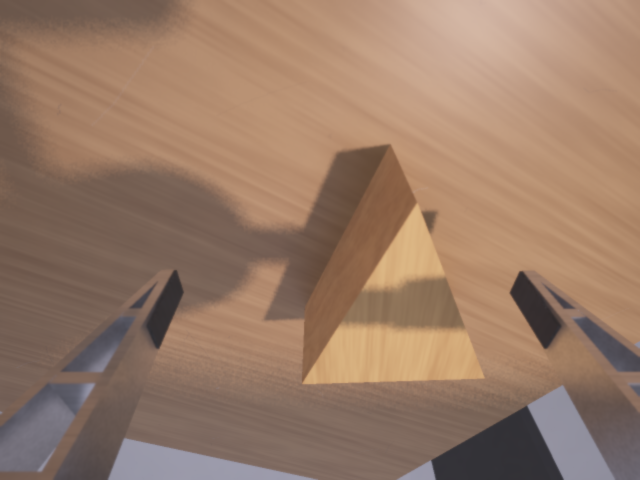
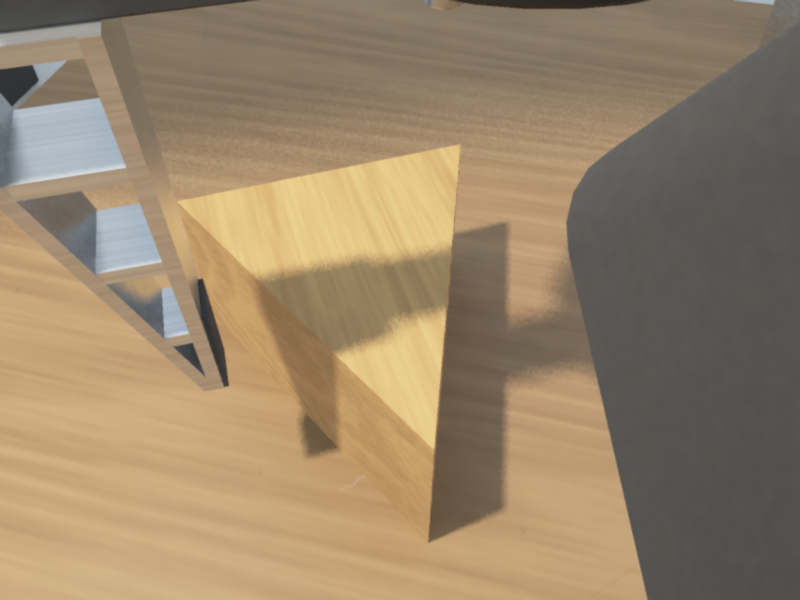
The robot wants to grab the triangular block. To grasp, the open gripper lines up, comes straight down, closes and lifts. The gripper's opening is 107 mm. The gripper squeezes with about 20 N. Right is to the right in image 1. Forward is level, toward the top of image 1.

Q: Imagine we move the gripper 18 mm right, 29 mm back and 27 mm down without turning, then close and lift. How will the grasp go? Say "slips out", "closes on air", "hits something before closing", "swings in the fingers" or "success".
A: success

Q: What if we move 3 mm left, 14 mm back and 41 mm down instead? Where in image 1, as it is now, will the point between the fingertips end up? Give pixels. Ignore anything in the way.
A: (332, 240)
